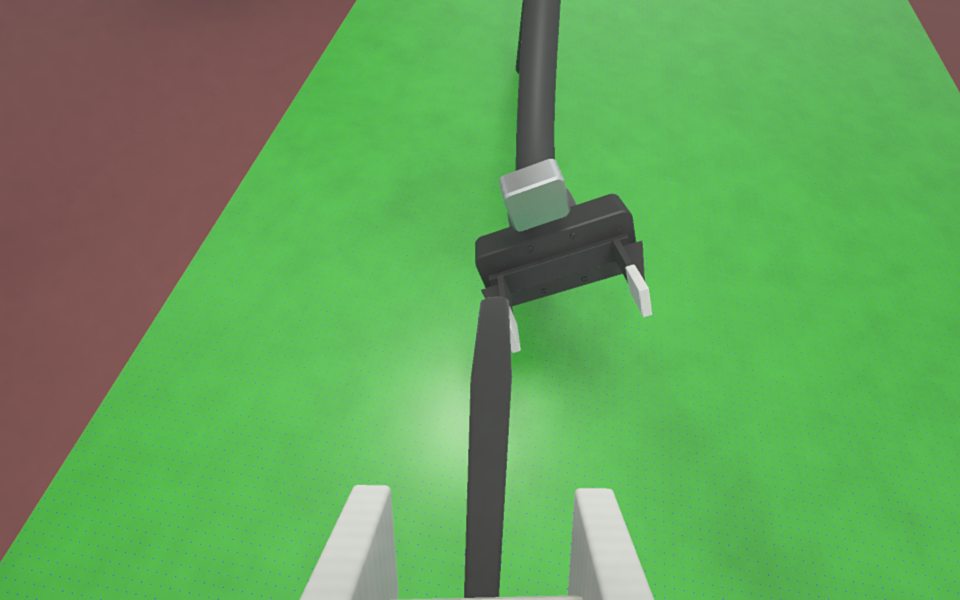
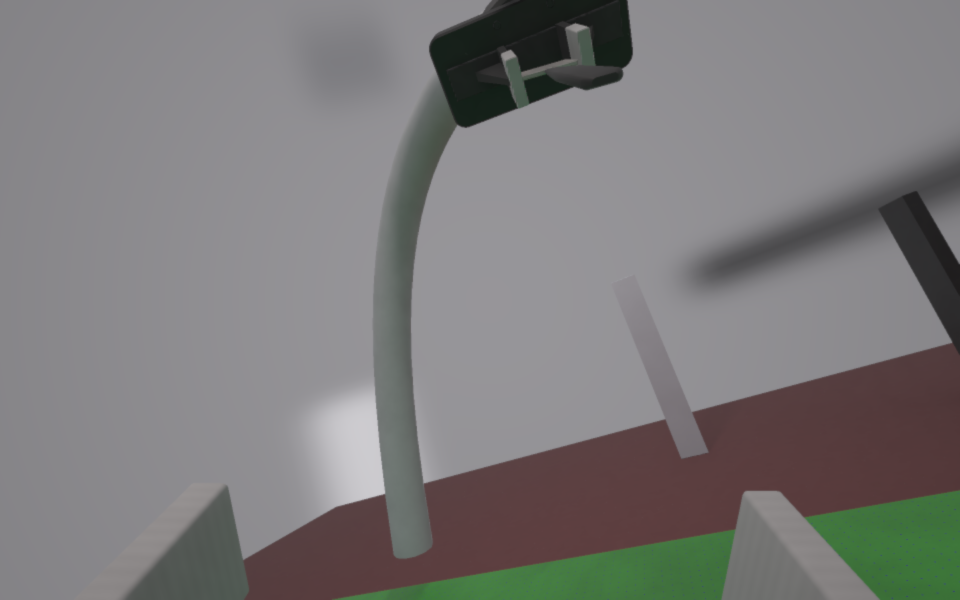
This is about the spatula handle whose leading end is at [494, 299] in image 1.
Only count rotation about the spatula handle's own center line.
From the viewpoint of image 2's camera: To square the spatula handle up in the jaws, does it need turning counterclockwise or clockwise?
counterclockwise

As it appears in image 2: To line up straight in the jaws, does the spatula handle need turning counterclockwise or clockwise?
counterclockwise
